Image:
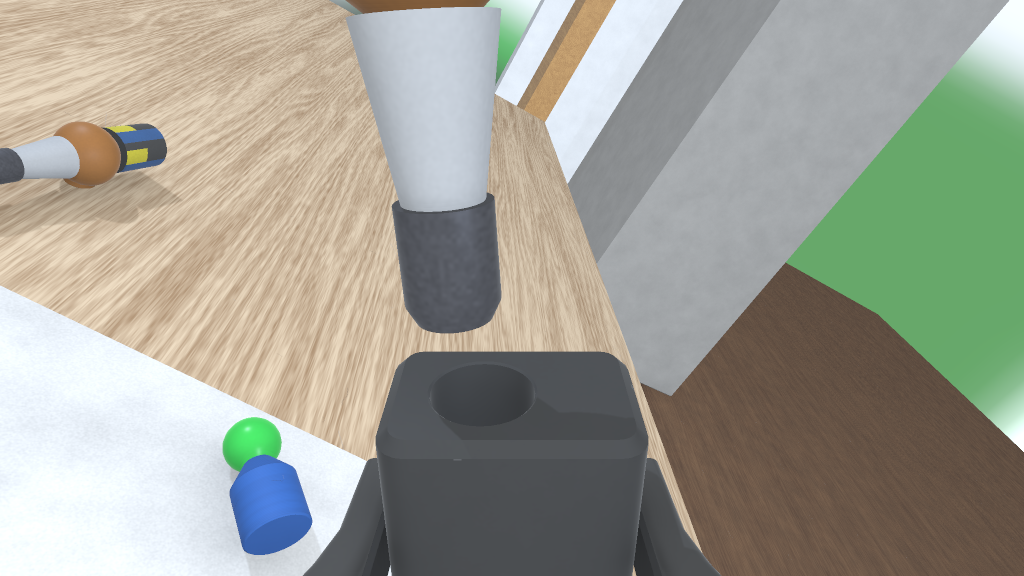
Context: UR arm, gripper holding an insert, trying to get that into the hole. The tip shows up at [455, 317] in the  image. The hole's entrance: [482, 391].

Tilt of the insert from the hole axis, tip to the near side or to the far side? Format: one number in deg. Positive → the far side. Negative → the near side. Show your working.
Tip at [455, 317]
30 mm back along its center line: [430, 71]
If it were straight, that would be at [444, 73]
The difference has a component of 3.2 px to the far side
At about 1.18 px/mm, that's 3.2 / 1.18 = 2.7 mm
Its tail end leans asin(2.7 / 30) = 5° that way, so its tip points to the near side
Answer: -5
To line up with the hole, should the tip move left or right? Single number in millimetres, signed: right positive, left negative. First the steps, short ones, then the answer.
Tip at [455, 317], hole at [482, 391]
Gap along the axis ≈ 10.2 mm
Pushed straight in, it lands at [458, 382]
Its miss has a component of 24.0 px left
Scale that way ≈ 7.42 px/mm
Offset = 24.0 / 7.42 = 3.2 mm
Answer: +3.2
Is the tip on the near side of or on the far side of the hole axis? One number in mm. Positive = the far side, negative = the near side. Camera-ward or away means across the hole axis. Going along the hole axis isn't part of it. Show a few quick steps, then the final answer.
Tip at [455, 317], hole at [482, 391]
Gap along the axis ≈ 10.2 mm
Pushed straight in, it lands at [458, 382]
Its miss has a component of 9.7 px to the far side
Scale that way ≈ 4.31 px/mm
Offset = 9.7 / 4.31 = 2.3 mm
Answer: +2.3
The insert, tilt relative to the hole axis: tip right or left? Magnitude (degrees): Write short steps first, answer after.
Tip at [455, 317]
30 mm back along its center line: [430, 71]
If it were straight, that would be at [444, 73]
The difference has a component of 14.6 px left
At about 9.15 px/mm, that's 14.6 / 9.15 = 1.6 mm
Its tail end leans asin(1.6 / 30) = 3° that way, so its tip points right
Answer: right, 3°
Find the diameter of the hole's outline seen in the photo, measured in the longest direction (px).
105 px
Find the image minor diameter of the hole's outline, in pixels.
62 px
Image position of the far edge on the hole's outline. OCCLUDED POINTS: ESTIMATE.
[480, 362]
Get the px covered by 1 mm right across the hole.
7.5
